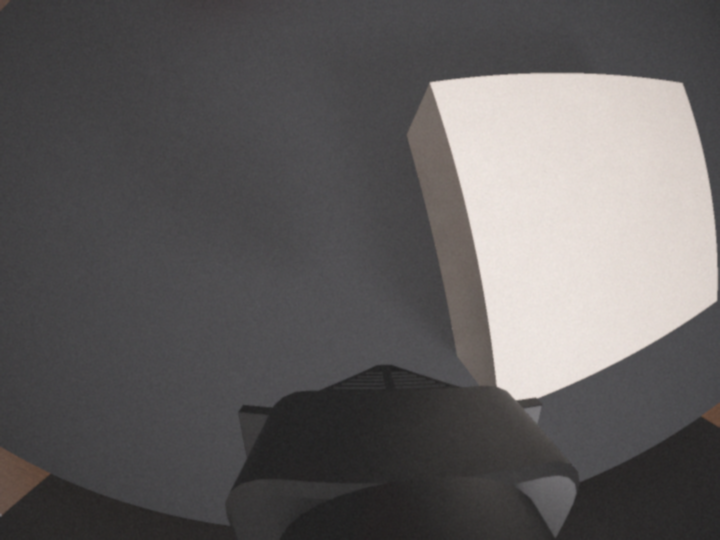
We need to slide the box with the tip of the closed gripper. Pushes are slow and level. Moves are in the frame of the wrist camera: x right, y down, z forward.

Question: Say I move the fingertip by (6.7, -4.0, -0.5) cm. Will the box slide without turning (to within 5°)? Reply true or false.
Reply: true

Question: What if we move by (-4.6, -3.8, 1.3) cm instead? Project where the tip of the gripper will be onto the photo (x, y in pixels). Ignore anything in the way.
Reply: (292, 291)

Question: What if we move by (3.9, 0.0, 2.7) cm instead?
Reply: (448, 354)
